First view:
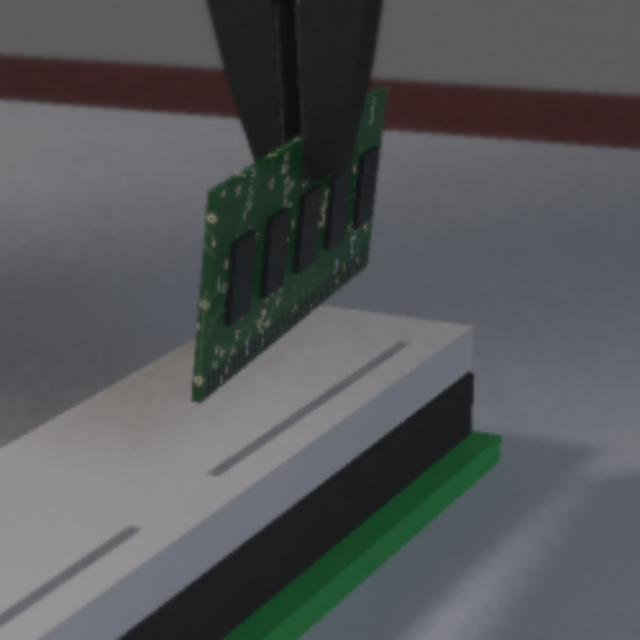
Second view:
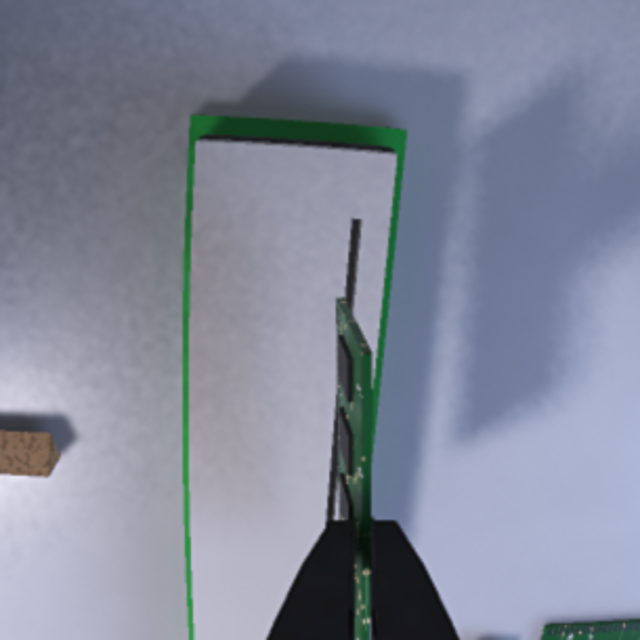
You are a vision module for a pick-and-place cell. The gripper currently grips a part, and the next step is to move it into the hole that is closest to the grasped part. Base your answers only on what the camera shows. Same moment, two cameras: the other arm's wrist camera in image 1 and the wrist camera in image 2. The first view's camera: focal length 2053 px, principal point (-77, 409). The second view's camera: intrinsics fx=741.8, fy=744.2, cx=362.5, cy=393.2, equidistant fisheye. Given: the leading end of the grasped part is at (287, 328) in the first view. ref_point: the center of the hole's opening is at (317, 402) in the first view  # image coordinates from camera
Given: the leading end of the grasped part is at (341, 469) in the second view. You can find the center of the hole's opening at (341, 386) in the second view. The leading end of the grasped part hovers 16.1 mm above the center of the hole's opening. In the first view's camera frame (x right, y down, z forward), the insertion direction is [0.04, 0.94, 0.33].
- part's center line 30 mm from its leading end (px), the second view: (365, 552)
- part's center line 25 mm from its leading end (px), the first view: (302, 173)

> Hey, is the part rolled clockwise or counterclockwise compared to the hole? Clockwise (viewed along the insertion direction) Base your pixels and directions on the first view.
counterclockwise

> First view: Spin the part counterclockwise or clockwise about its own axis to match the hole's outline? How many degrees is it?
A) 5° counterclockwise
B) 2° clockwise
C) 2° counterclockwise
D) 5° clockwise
D
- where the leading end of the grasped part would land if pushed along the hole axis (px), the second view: (338, 436)

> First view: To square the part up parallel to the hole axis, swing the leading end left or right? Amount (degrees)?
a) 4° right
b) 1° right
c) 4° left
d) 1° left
a

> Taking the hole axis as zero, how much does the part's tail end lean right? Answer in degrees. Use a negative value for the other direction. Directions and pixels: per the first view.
4
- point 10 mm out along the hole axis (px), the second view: (344, 404)
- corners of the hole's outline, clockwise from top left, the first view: (208, 471), (398, 342), (410, 343), (221, 474)
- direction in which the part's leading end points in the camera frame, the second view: [-0.16, -0.39, 0.91]
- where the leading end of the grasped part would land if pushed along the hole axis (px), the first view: (285, 425)

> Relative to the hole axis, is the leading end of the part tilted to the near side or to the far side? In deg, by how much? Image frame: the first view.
far side, 2°

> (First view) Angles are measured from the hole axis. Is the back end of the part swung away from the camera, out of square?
No

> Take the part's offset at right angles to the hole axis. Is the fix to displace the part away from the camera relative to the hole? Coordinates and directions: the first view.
Yes

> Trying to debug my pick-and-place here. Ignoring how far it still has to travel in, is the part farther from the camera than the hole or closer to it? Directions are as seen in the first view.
Closer
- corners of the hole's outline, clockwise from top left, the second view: (351, 223), (361, 223), (334, 525), (325, 525)

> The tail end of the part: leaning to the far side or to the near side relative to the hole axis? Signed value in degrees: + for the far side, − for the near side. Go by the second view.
1

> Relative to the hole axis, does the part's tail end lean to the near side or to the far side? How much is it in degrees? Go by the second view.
far side, 1°

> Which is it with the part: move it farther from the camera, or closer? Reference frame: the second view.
Move it closer to the camera, 12.0 mm.
